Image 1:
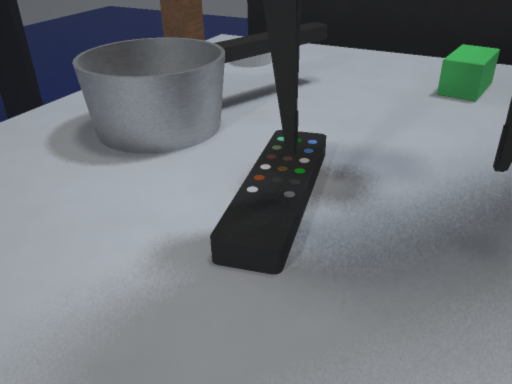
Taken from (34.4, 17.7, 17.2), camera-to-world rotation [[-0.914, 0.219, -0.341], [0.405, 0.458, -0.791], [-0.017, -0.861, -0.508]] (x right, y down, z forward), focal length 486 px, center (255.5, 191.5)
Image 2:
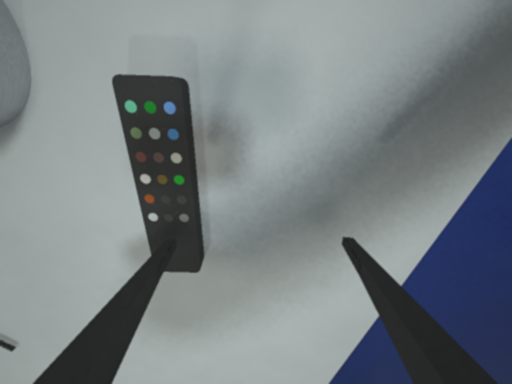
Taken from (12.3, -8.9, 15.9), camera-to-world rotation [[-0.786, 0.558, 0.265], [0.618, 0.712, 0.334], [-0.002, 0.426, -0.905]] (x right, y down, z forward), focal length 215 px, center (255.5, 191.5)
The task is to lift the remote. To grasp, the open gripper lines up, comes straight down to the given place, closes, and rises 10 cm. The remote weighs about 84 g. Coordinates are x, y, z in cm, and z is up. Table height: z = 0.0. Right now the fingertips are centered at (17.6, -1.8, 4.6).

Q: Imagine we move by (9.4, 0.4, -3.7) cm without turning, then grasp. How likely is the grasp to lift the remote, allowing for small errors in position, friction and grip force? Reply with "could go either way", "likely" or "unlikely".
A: unlikely
